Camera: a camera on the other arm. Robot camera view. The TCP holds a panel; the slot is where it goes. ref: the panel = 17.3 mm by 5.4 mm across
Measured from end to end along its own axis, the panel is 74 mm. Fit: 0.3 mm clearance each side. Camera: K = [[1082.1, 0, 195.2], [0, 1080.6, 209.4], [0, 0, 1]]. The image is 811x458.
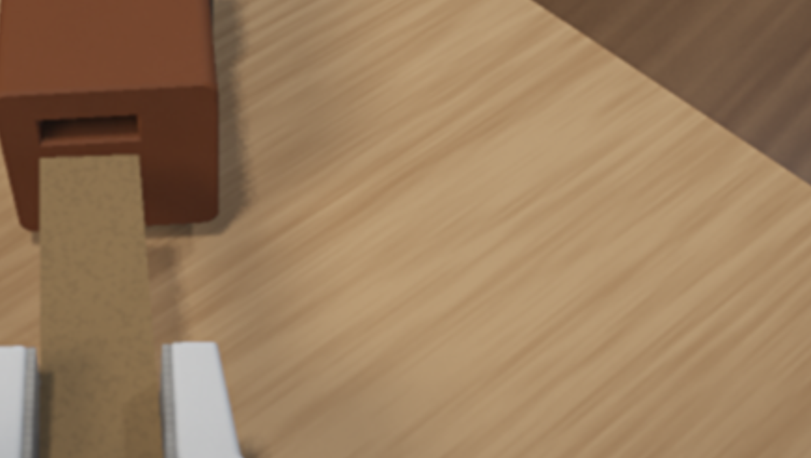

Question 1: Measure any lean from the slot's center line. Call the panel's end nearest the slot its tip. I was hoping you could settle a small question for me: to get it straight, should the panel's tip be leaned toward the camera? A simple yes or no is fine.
Yes
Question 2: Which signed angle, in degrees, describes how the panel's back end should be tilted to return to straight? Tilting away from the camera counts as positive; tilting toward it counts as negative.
+2.9°
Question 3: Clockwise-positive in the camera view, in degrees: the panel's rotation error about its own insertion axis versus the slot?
4.1°
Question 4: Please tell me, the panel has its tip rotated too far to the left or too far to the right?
Too far to the left.
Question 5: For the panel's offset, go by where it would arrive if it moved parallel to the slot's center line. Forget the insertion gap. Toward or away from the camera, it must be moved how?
Toward the camera
